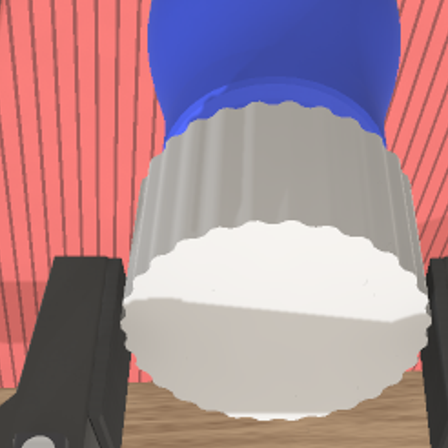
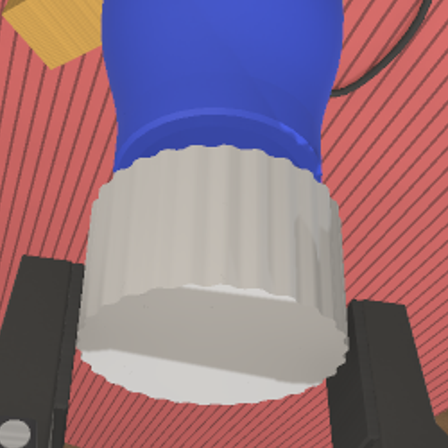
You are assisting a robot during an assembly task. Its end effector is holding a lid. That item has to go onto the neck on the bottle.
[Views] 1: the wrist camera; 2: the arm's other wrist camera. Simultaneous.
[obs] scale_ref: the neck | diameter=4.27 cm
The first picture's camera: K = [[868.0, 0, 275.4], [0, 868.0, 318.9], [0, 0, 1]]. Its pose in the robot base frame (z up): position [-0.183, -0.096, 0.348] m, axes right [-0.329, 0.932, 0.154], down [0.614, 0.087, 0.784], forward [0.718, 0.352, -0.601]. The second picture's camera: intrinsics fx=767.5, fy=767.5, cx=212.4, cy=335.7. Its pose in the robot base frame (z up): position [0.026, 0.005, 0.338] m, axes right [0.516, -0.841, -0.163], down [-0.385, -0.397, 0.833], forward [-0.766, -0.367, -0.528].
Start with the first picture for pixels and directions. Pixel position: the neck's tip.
[275, 176]
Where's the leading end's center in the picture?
[275, 215]
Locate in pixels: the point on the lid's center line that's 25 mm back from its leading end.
[275, 320]
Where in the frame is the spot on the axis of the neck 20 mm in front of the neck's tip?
[275, 252]
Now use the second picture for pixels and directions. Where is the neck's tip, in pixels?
[217, 186]
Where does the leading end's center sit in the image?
[215, 228]
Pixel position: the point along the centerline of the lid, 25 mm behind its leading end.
[212, 340]
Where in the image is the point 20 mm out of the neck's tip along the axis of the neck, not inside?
[214, 268]
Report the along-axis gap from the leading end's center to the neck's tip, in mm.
10.6 mm
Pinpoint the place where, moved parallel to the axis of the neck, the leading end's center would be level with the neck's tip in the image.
[217, 186]
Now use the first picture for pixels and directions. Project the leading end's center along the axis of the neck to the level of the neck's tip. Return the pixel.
[275, 177]
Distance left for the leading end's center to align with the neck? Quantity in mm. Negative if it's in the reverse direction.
+0.1
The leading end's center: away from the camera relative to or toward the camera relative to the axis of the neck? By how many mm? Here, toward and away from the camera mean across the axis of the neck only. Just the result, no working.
away, 0.1 mm
